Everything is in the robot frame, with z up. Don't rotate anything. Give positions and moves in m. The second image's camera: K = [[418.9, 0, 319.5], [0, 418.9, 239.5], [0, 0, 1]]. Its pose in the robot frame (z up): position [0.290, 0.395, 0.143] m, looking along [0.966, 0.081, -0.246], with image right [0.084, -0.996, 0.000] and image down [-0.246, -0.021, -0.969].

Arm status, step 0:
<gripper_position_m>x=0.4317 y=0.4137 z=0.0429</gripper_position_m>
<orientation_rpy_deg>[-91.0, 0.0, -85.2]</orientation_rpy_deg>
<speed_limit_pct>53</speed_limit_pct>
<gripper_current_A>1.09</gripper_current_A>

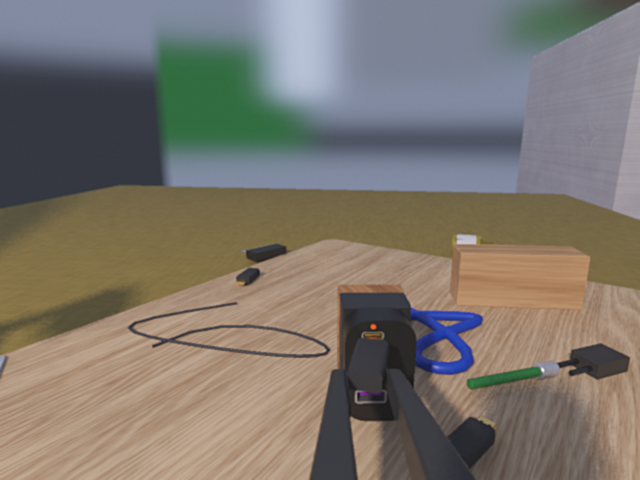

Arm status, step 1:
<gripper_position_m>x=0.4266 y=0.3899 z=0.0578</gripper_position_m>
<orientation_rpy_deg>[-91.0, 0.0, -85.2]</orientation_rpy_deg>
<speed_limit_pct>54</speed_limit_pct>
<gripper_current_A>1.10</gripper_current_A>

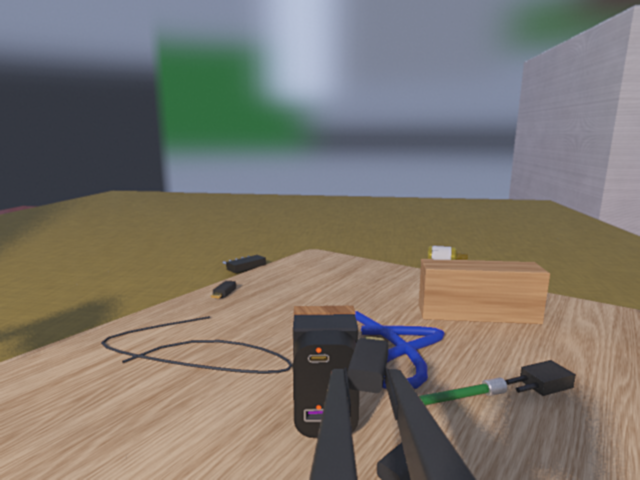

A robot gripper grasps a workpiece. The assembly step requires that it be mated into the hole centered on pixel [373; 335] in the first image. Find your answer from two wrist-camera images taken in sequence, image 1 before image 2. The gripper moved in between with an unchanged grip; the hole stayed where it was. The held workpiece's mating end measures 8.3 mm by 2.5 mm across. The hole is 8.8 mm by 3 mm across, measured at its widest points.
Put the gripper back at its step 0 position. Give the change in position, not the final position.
x=0.0051 y=0.0238 z=-0.0149
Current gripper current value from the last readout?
1.10 A
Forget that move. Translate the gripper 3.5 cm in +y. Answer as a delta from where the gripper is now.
x=0.0000 y=0.0350 z=0.0000
